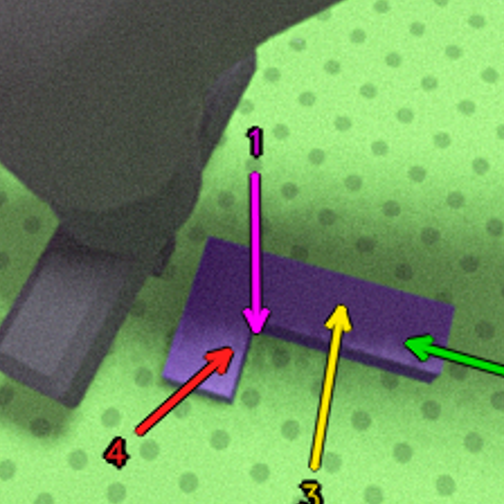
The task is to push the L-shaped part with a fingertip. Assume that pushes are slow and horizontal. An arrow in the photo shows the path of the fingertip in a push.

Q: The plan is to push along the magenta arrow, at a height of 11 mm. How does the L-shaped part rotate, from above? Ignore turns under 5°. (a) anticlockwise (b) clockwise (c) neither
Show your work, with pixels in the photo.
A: The push goes from [254, 175] to [256, 329].
In the photo, it goes mostly down.
The center of mass is at [294, 319].
The push's line passes left of the center of mass.
Pushing down, left of the center of mass, turns it counterclockwise.
Answer: a
